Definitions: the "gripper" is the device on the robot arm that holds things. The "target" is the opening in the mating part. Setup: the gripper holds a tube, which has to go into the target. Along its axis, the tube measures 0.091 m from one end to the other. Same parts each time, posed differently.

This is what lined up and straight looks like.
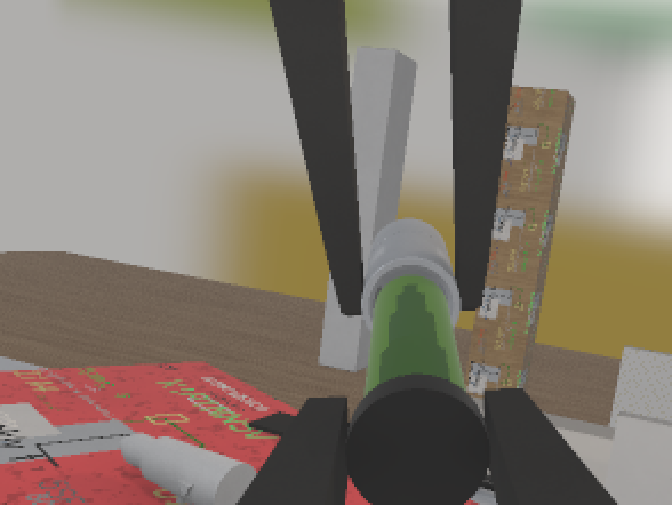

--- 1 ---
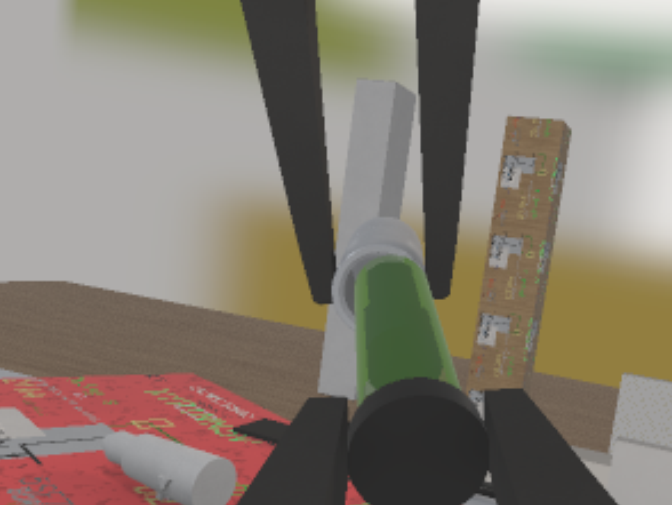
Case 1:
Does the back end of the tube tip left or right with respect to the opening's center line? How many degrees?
Right, 4°
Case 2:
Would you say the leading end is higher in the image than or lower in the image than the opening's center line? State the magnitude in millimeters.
Higher, 4 mm
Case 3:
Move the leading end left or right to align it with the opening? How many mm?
Left, 4 mm
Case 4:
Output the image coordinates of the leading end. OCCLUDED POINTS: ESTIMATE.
(391, 289)
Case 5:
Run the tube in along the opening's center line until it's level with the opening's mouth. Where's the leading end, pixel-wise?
(391, 281)

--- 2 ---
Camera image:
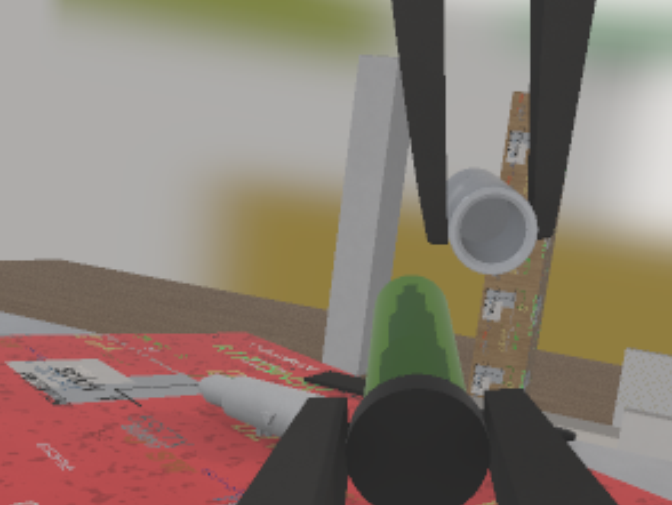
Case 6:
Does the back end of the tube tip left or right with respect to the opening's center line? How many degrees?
0°
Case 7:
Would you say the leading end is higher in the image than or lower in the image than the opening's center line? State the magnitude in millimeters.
Lower, 17 mm
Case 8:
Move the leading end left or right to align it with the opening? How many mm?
Right, 28 mm
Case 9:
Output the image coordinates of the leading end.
(411, 310)
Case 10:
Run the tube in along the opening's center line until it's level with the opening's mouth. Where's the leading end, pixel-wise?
(409, 281)

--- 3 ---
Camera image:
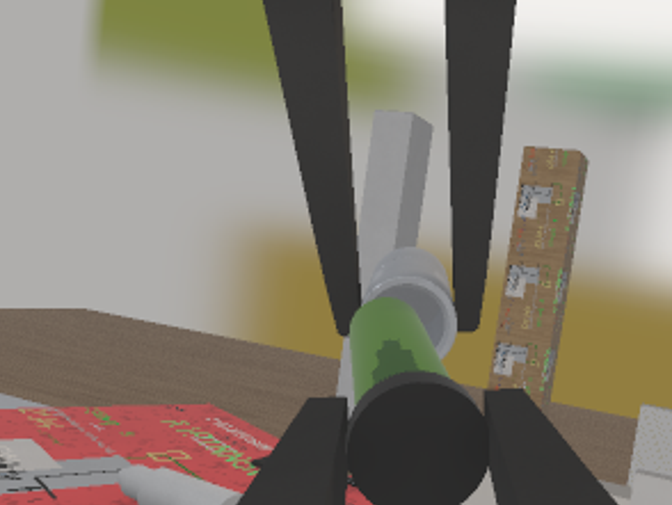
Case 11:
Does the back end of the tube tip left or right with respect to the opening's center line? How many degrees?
Right, 6°
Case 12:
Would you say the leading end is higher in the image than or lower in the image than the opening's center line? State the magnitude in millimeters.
Lower, 2 mm
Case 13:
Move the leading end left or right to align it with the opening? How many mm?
Right, 6 mm
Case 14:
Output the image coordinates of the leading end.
(385, 332)
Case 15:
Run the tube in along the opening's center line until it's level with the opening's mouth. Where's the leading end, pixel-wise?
(385, 331)

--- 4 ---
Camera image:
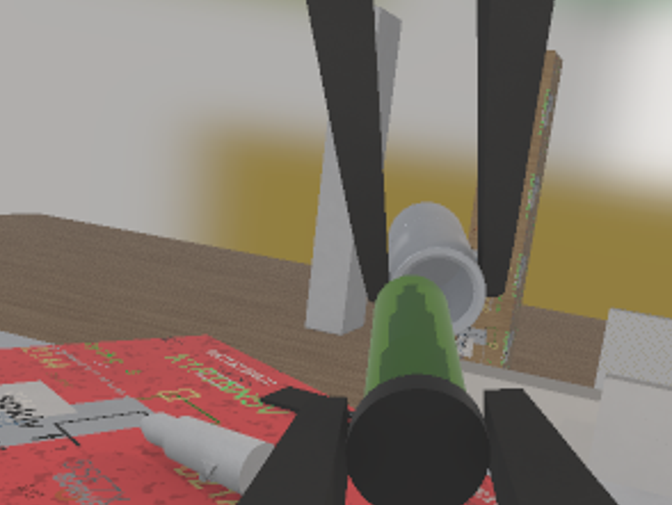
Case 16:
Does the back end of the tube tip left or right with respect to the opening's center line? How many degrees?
Left, 1°
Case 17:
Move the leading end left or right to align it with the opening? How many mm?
Right, 9 mm
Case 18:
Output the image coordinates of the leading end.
(411, 310)
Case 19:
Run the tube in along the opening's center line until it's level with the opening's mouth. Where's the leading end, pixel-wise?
(409, 298)

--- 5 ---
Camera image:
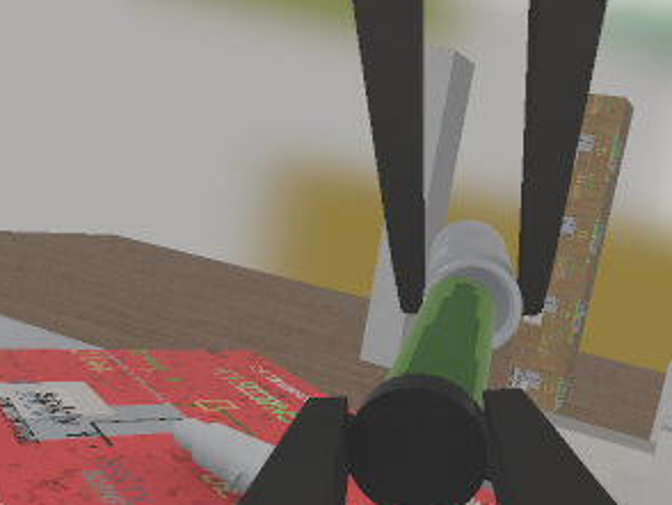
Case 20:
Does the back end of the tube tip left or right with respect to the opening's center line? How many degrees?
Left, 5°
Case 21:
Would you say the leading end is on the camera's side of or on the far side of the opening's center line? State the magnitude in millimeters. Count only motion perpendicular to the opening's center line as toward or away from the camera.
0 mm
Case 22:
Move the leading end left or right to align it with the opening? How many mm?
Right, 4 mm
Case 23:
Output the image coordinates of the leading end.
(459, 311)
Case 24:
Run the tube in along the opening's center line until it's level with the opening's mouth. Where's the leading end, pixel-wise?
(459, 307)

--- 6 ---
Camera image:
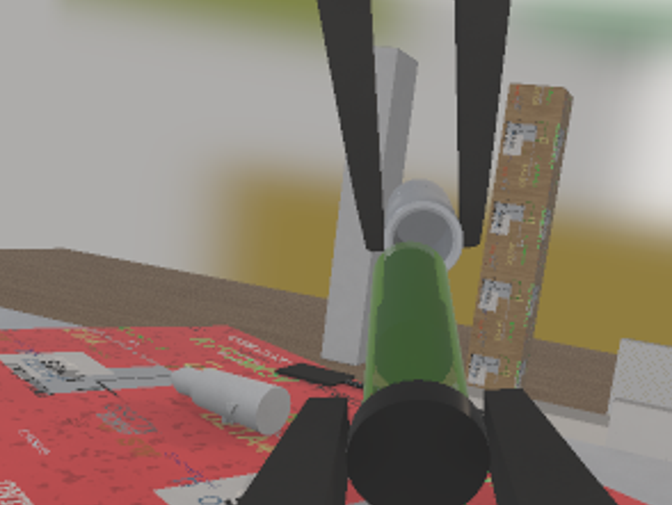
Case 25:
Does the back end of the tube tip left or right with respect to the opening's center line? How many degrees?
0°
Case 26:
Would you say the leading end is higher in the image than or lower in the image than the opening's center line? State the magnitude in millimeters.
Higher, 3 mm
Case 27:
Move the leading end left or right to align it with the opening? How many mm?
Right, 6 mm
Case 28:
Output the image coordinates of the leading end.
(410, 275)
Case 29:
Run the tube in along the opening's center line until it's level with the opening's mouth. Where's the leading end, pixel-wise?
(408, 234)
